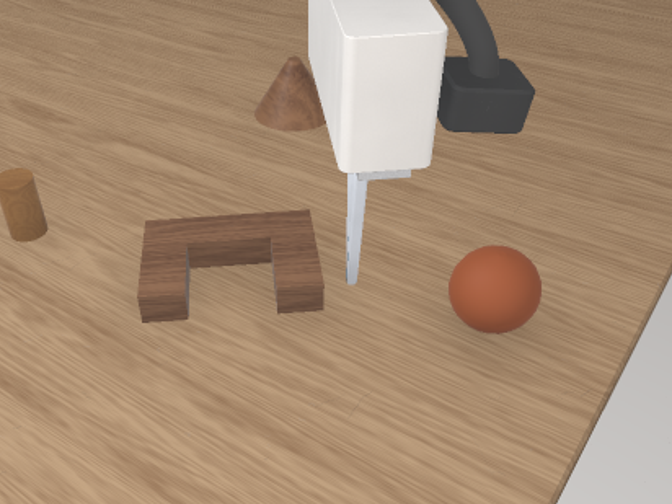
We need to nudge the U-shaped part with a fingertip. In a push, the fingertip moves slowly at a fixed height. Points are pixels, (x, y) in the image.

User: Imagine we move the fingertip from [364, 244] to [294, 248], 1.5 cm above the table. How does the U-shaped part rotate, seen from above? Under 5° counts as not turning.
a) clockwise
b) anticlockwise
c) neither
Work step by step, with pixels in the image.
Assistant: In the image, it goes mostly left.
The center of mass is at [229, 257]. Projected to the push's height, it's at [229, 252].
The push's line passes through the center of mass.
Pushing left, through the center of mass, slides it with almost no turn.
Answer: c
